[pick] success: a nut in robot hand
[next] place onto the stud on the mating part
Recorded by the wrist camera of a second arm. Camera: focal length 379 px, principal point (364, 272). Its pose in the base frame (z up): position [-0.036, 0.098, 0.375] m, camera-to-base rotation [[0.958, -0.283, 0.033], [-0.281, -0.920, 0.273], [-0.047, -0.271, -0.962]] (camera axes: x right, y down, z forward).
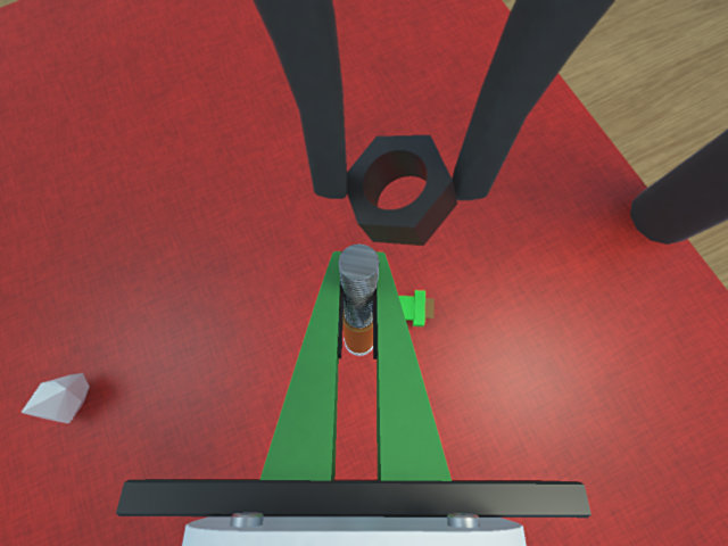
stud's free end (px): (358, 260)
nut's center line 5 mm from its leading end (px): (399, 189)
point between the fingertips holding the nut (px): (399, 188)
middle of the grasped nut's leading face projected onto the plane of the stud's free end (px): (395, 261)
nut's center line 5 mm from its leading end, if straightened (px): (409, 185)
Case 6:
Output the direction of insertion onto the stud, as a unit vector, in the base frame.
[-0.10, -0.14, -0.99]
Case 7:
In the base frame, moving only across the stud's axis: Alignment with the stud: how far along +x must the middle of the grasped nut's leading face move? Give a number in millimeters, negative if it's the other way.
-8.1
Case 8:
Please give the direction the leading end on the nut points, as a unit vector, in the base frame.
[0.26, -0.10, -0.96]
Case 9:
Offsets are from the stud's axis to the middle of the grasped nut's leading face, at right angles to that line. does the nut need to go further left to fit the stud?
yes
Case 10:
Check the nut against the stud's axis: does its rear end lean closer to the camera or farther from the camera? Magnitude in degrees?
closer, 9.6 degrees
